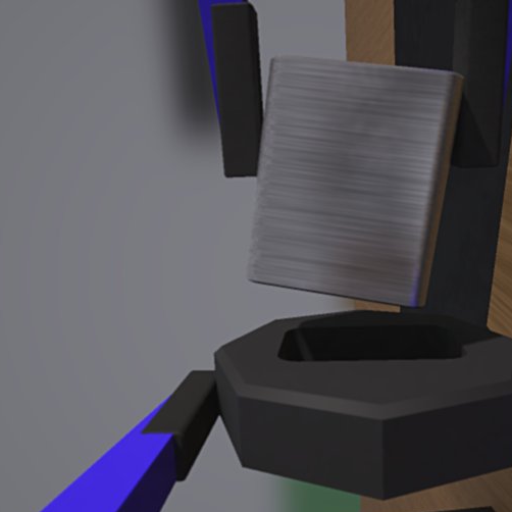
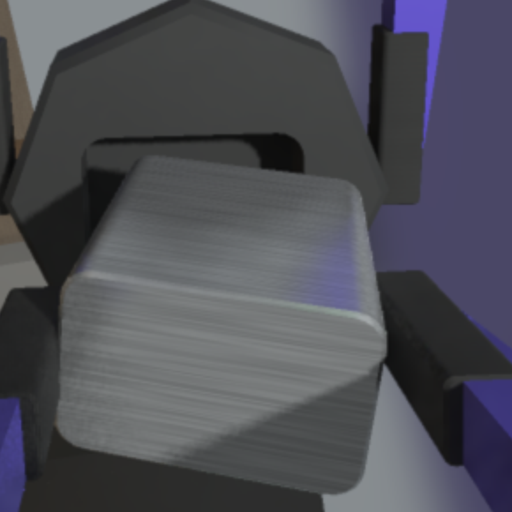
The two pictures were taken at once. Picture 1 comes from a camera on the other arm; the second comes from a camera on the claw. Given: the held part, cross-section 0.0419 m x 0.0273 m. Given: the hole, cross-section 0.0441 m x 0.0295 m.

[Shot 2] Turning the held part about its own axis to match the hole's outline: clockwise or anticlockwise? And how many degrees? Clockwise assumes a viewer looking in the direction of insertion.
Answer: 6° anticlockwise
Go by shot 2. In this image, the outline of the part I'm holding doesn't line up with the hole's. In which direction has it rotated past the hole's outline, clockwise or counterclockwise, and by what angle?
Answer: Clockwise, 6°.
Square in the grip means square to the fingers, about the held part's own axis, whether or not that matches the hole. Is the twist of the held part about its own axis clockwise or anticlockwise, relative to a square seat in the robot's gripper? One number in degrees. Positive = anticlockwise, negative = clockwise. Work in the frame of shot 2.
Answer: -8
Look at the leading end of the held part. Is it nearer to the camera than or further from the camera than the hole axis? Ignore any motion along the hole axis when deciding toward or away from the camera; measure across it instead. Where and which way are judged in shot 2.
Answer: further
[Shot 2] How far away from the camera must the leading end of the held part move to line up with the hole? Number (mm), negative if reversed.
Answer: -1.7
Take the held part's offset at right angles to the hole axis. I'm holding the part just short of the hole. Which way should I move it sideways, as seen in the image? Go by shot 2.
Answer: Left.
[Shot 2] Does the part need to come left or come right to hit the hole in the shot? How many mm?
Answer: Left, 7.3 mm
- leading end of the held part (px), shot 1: [337, 285]
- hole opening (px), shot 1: [368, 341]
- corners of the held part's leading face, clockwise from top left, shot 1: [244, 281], [270, 266], [416, 289], [422, 310]
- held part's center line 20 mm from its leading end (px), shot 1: [348, 205]
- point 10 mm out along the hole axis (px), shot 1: [367, 302]
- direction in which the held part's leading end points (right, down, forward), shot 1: [-0.13, 0.98, 0.17]
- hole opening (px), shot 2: [192, 205]
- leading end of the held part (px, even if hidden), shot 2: [237, 235]
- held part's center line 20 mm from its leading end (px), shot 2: [228, 284]
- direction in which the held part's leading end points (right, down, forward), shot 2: [0.20, -0.28, 0.94]
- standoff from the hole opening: 14.4 mm
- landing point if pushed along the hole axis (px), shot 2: [230, 206]
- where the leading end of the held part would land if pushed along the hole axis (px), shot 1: [338, 341]
